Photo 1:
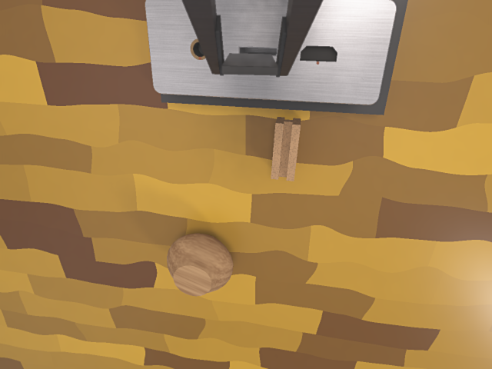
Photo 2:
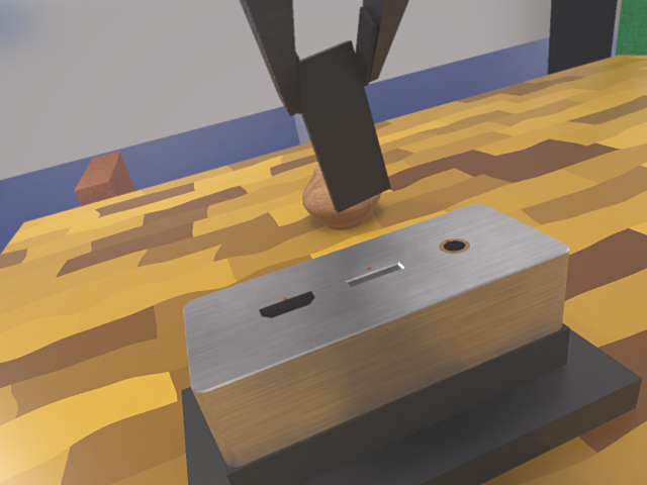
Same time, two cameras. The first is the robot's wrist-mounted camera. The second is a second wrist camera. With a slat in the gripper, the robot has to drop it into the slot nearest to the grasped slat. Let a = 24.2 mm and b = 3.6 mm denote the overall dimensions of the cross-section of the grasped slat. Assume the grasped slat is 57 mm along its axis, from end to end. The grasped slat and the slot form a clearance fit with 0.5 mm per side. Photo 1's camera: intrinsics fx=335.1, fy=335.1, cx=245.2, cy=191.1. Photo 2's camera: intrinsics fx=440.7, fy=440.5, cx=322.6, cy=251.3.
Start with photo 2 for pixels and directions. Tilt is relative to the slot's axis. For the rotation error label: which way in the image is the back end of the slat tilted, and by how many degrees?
Left, 7°
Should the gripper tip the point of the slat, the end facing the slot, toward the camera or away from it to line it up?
Toward the camera
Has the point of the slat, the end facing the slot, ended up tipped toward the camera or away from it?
Away from it
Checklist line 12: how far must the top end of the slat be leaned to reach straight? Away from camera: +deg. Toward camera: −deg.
3°
